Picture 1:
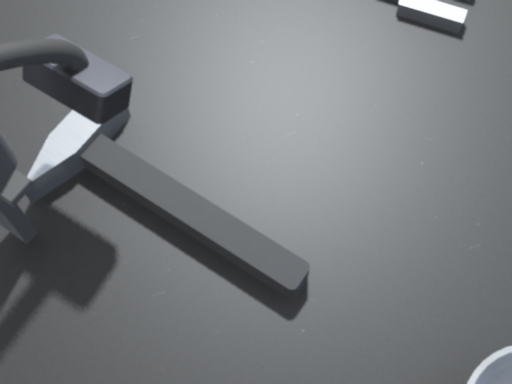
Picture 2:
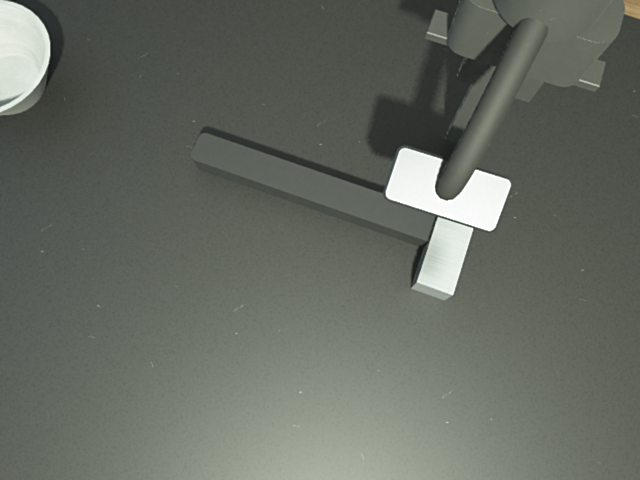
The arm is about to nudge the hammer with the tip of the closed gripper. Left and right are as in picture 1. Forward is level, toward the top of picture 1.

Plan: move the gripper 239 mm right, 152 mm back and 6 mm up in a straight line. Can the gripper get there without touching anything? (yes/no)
yes
